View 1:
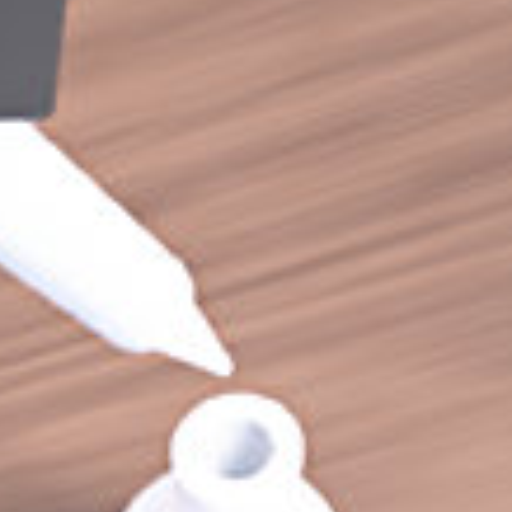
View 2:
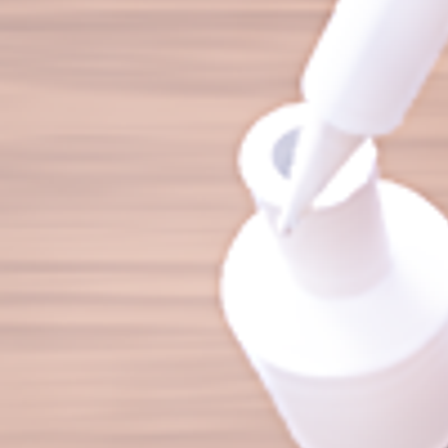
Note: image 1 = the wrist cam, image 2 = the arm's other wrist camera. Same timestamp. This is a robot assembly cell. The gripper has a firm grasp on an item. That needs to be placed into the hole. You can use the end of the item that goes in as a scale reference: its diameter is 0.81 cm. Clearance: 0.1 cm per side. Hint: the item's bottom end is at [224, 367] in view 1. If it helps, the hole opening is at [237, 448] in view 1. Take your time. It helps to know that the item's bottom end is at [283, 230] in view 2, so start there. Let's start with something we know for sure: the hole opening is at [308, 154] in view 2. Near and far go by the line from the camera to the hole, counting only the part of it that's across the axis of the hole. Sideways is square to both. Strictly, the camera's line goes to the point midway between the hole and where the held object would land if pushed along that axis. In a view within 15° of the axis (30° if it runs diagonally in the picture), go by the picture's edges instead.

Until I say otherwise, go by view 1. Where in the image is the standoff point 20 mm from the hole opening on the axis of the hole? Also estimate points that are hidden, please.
[247, 361]
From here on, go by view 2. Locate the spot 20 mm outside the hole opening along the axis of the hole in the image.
[278, 58]
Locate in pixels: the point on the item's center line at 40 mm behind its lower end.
[397, 17]
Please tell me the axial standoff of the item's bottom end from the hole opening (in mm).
1 mm
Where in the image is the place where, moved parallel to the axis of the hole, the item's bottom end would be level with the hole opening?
[284, 232]
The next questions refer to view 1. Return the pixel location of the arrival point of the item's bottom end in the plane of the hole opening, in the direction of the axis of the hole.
[224, 369]
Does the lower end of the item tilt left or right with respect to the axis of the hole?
Right
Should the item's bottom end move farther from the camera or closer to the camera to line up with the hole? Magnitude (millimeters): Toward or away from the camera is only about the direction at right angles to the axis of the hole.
Closer, 12 mm
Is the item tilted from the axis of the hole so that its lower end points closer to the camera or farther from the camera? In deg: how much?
Farther, 17.4 degrees
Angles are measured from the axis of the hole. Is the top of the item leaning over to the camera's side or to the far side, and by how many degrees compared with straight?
To the camera's side, 17.4 degrees.
